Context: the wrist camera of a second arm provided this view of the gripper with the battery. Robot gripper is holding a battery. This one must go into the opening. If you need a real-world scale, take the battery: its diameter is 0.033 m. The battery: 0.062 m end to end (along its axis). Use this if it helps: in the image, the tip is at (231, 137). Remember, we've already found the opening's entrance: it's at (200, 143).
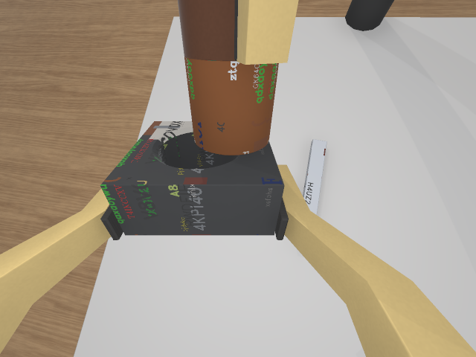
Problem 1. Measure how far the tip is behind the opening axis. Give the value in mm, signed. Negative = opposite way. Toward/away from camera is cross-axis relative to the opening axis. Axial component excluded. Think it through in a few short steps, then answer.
Tip at (231, 137), opening at (200, 143)
Gap along the axis ≈ 0.8 mm
Pushed straight in, it lands at (231, 138)
Its miss has a component of 3.5 px away from the viewer
Scale that way ≈ 1.02 px/mm
Offset = 3.5 / 1.02 = 3.4 mm
Answer: +3.4
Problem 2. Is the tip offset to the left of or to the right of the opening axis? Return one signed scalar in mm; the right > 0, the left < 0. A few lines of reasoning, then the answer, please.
Tip at (231, 137), opening at (200, 143)
Gap along the axis ≈ 0.8 mm
Pushed straight in, it lands at (231, 138)
Its miss has a component of 31.8 px to the right
Scale that way ≈ 2.28 px/mm
Offset = 31.8 / 2.28 = 13.9 mm
Answer: +13.9
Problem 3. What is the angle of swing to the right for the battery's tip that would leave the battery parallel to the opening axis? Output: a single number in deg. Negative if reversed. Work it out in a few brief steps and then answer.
Tip at (231, 137)
30 mm back along its center line: (231, 59)
If it were straight, that would be at (231, 59)
The difference has a component of 0.0 px to the right
At about 2.8 px/mm, that's 0.0 / 2.8 = 0.0 mm
Its back end leans asin(0.0 / 30) = 0° that way
Answer: 0
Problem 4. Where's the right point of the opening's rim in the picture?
(240, 142)
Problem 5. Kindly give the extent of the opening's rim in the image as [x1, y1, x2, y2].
[157, 127, 241, 165]
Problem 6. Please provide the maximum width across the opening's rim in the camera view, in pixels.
84 px
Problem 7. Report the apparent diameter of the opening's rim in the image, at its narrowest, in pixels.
38 px
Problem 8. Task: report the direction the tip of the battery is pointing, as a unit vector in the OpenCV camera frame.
[0.00, 0.80, 0.60]
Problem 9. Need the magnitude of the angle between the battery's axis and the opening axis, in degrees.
0°
